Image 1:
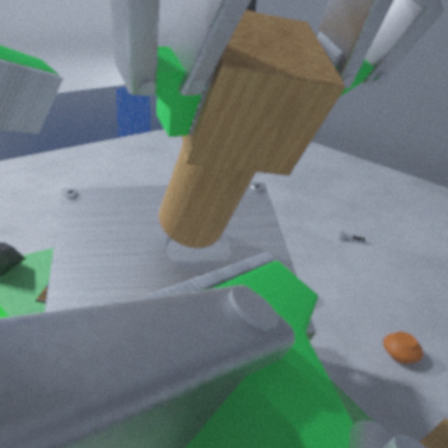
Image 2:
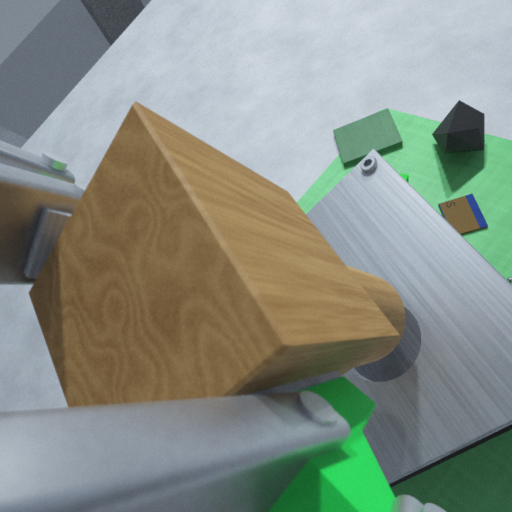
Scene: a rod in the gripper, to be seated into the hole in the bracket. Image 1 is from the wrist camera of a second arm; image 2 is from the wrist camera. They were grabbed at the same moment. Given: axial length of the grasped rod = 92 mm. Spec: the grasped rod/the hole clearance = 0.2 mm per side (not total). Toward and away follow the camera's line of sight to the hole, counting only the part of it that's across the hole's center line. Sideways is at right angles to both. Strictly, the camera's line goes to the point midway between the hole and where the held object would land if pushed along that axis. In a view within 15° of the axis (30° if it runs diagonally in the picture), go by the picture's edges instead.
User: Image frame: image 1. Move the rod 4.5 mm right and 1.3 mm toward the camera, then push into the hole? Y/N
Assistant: No. Tilt the rod's rear end 12° left, pivoting on its tip. Then make that move, and guide it straight in.
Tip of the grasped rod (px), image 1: (191, 220)
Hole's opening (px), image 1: (197, 246)
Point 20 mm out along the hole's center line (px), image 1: (201, 219)
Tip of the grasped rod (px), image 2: (358, 318)
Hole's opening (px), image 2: (376, 340)
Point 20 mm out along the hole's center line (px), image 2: (355, 330)
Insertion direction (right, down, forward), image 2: [0.62, 0.19, 0.76]
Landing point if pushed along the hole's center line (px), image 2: (376, 327)
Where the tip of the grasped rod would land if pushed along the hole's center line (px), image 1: (188, 243)
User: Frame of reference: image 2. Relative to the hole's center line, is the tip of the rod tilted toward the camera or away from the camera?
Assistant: Away
